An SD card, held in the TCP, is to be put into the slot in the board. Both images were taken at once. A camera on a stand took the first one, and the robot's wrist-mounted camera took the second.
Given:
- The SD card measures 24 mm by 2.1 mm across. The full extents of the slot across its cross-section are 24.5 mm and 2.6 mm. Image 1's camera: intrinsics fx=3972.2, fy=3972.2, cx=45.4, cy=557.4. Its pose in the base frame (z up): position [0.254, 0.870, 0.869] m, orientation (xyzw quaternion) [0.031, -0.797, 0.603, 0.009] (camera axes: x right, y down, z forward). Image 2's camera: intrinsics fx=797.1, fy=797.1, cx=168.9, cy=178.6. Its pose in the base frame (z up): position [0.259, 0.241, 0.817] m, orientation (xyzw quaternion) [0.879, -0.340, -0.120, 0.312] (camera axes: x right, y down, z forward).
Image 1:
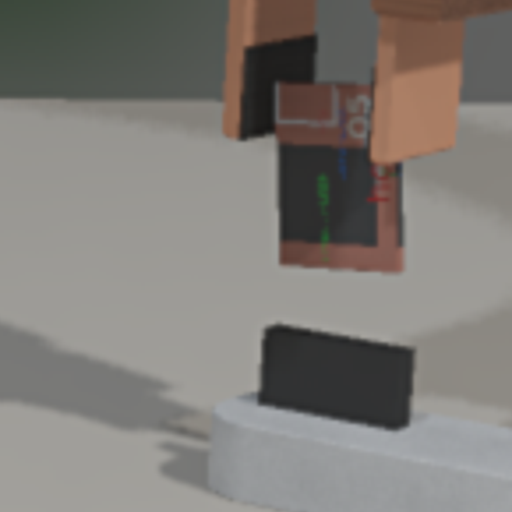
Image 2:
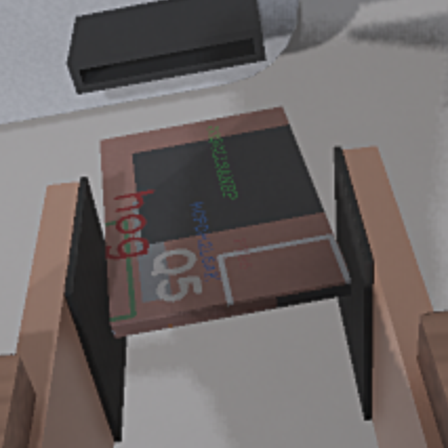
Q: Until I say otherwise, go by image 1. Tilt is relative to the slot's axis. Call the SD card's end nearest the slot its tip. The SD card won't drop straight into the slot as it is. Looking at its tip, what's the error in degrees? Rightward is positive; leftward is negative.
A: +5°

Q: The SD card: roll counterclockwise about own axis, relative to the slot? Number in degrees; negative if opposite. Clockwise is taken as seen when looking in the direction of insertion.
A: -3

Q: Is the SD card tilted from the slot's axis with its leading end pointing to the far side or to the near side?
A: Near side

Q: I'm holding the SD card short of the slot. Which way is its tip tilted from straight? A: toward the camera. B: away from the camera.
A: A

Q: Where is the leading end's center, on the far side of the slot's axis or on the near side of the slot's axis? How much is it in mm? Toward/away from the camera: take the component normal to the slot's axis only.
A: 5 mm to the far side

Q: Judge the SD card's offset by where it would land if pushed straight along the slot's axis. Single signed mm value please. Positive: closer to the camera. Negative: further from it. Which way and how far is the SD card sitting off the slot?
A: -5

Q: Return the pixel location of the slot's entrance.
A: (338, 338)

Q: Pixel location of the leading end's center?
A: (341, 269)

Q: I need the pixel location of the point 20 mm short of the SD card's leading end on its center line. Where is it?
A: (338, 153)

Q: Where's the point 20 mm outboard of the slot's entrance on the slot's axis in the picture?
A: (347, 223)

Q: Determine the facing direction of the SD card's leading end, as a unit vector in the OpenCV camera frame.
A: [0.04, 0.97, 0.22]

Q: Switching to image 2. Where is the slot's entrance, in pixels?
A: (166, 62)

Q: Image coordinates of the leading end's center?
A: (191, 128)

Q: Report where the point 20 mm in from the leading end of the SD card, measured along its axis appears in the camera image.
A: (214, 230)

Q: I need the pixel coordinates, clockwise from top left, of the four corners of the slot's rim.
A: (78, 70), (252, 37), (255, 54), (83, 85)

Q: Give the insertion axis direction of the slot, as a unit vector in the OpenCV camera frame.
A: [0.00, -0.63, 0.78]

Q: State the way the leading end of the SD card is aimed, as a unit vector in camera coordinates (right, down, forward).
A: [-0.10, -0.61, 0.79]

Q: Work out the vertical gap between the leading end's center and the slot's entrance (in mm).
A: 11

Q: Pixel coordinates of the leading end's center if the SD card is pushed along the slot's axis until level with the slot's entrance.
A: (190, 82)

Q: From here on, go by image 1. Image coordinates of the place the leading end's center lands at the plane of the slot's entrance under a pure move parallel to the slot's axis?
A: (336, 332)

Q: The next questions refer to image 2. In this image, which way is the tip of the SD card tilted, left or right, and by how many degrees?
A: Left, 6 degrees

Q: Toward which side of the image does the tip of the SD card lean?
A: Left
